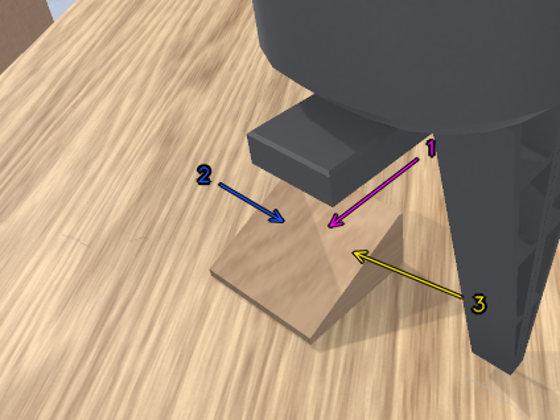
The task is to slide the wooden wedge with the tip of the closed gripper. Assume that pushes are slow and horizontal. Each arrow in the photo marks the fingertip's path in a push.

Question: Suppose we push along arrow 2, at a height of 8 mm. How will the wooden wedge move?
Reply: It slides along with almost no turn.
